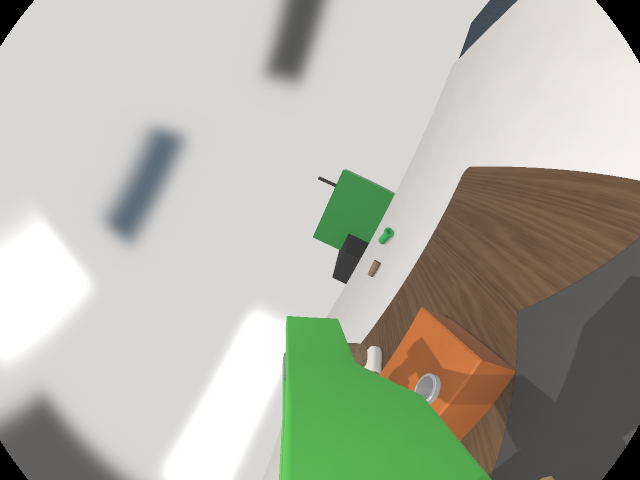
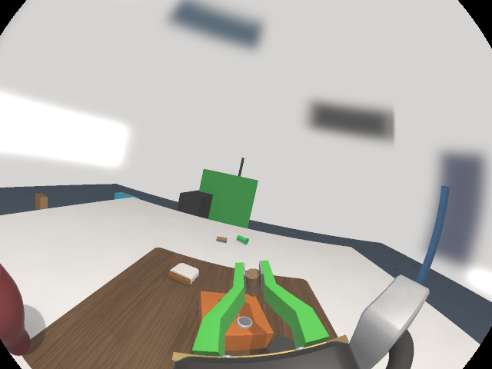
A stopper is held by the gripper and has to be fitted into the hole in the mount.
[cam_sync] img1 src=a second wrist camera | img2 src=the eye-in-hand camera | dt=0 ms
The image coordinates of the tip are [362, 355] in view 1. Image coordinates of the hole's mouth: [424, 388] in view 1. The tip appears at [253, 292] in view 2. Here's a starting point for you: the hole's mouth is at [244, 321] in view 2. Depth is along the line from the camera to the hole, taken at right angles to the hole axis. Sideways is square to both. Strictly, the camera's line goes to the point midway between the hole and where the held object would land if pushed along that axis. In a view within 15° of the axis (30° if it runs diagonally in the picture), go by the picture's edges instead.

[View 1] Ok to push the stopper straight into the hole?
Not yet. Tilt the stopper's tail end 21.8 degrees up in the image, pivoting on its tip. Shift the stopper 5.7 mm down in the image and 5.3 mm towards the camera. Then guide it straight in.
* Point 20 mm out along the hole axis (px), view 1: [386, 378]
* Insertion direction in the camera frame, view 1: [0.90, 0.43, -0.03]
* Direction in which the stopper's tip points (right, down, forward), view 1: [0.99, 0.10, 0.14]
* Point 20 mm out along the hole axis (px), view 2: [249, 306]
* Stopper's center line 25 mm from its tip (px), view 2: [252, 273]
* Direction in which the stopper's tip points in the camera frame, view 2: [0.06, 0.95, 0.30]
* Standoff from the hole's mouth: 31.7 mm
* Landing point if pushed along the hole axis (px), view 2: [245, 316]
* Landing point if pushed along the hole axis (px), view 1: [422, 375]
